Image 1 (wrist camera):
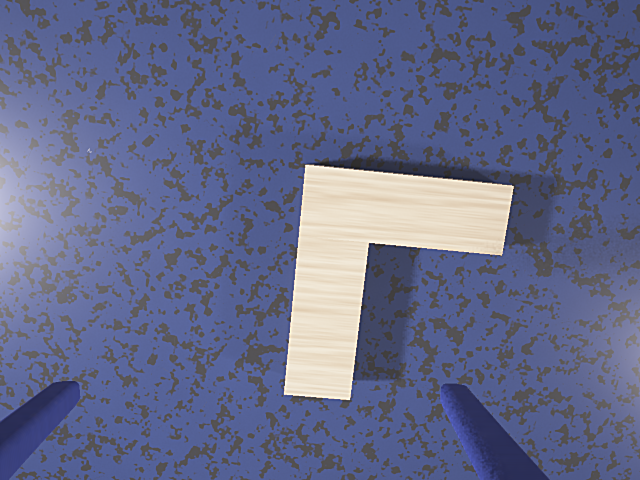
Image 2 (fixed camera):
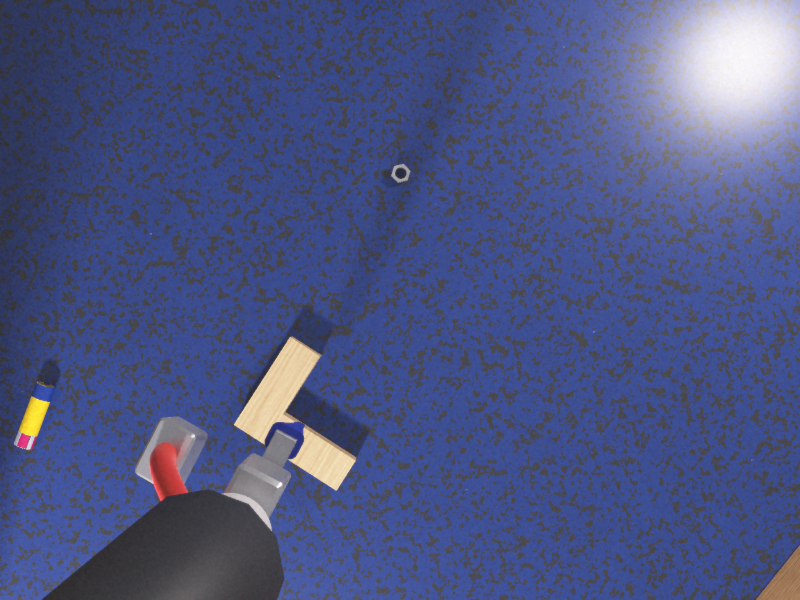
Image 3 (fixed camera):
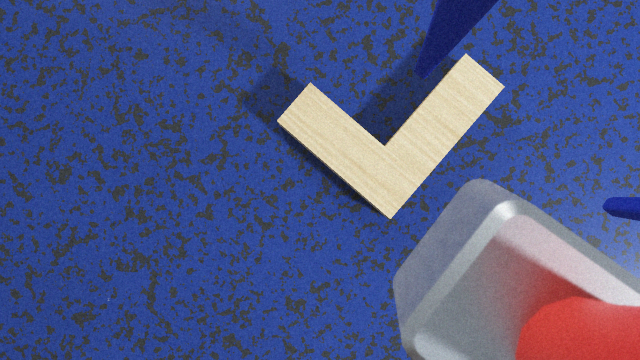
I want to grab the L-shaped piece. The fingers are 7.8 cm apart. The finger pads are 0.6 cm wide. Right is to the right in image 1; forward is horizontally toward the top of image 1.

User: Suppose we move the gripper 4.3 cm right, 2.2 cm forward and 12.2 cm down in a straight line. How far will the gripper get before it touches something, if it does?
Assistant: About 8.9 cm
